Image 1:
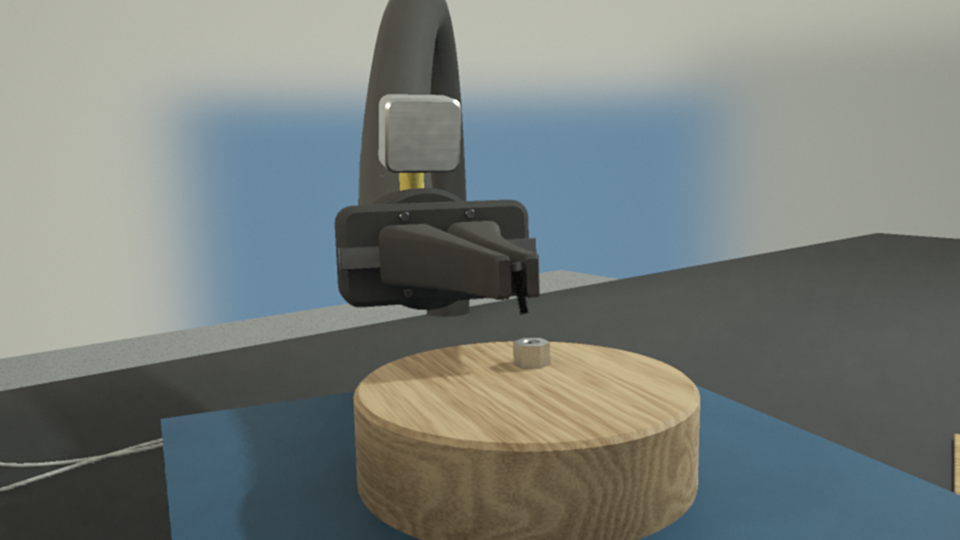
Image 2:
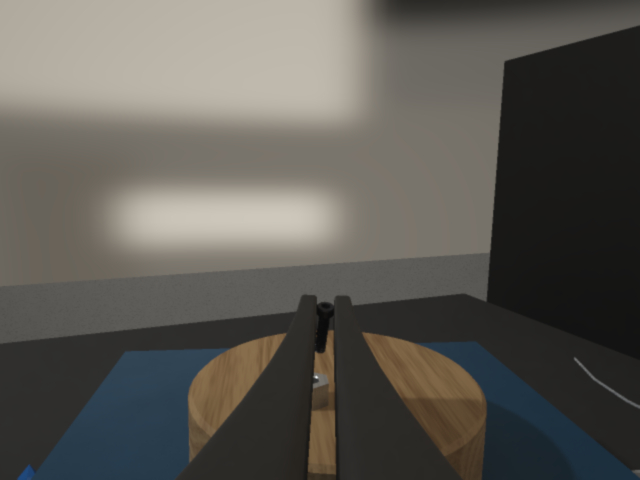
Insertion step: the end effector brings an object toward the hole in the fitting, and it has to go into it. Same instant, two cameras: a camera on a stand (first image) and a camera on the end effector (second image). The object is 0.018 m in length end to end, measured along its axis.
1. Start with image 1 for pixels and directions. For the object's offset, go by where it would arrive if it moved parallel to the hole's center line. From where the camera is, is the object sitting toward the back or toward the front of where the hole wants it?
front
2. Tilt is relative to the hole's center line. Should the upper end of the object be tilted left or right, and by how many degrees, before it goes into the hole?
Right, 10 degrees
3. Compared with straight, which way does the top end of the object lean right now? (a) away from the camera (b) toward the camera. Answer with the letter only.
a
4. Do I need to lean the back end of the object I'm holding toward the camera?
Yes.
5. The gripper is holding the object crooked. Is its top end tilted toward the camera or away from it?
away
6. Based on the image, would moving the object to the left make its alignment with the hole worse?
Yes
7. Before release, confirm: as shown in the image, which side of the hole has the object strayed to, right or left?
Left
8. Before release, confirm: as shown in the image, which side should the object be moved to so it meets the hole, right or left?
Right
